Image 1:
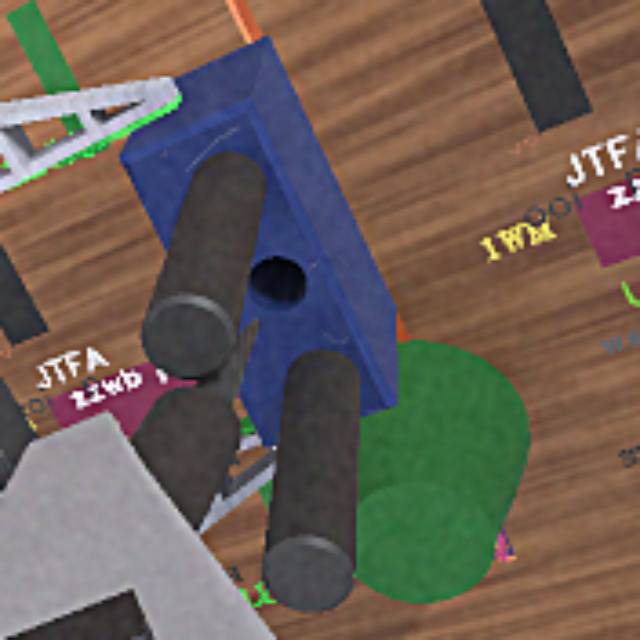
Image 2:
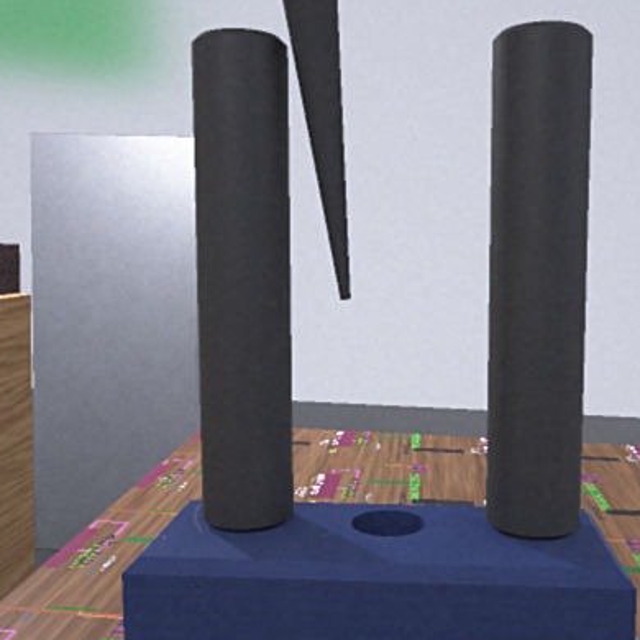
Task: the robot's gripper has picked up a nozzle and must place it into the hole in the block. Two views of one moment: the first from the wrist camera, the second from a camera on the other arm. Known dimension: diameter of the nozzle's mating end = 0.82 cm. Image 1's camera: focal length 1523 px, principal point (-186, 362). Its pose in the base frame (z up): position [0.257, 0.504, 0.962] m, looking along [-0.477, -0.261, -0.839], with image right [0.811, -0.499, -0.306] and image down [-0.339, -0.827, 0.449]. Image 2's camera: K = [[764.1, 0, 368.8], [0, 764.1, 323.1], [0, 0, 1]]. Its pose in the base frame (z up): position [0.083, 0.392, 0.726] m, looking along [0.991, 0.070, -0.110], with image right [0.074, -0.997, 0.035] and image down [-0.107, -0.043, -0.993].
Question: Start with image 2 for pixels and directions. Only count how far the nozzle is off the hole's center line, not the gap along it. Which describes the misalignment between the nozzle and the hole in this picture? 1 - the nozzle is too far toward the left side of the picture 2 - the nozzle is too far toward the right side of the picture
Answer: 1
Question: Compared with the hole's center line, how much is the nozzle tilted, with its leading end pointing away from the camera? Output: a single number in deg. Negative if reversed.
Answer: 4
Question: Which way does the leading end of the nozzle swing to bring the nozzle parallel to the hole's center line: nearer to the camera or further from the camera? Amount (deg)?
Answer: Nearer, 4°
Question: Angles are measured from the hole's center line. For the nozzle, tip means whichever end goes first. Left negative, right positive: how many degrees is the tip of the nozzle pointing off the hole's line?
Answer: 6°
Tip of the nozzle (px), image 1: (256, 323)
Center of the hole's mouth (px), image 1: (276, 284)
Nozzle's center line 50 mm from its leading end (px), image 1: (188, 439)
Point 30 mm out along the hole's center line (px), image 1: (266, 348)
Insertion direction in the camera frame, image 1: [0.32, -0.42, 0.85]
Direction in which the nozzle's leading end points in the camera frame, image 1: [0.44, -0.35, 0.83]
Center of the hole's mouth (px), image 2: (388, 522)
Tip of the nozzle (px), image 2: (345, 299)
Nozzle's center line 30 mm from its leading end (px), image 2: (321, 93)
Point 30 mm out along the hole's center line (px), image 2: (388, 326)
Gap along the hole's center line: 34 mm
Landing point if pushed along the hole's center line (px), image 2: (346, 518)
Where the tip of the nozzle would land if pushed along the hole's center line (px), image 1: (268, 252)
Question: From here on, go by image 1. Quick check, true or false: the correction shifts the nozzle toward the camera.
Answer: False
